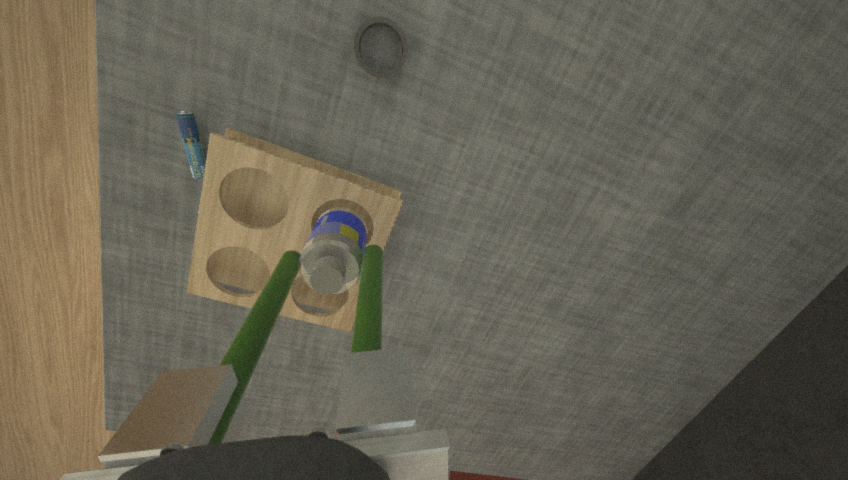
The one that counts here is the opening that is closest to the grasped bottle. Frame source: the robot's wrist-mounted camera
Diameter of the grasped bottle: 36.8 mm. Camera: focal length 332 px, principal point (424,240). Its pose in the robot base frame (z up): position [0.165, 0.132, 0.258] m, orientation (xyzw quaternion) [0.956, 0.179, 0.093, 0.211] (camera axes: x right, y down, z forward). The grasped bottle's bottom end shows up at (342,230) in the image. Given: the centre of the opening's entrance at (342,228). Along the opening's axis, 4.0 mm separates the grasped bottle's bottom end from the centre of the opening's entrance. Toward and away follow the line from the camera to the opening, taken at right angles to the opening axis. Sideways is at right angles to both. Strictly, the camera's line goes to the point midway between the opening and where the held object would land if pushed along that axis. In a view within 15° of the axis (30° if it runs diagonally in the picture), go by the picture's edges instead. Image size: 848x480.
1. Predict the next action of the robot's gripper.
It's lined up and straight, so guide it straight in.
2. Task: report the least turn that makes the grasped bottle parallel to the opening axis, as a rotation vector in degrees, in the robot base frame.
[0, 0, 0]
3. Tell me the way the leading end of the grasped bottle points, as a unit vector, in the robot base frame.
[0.00, -0.01, -1.00]
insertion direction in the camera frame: [-0.10, -0.44, 0.89]
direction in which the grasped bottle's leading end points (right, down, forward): [-0.10, -0.43, 0.90]
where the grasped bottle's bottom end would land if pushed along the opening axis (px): (342,227)
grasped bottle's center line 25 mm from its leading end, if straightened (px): (337,245)
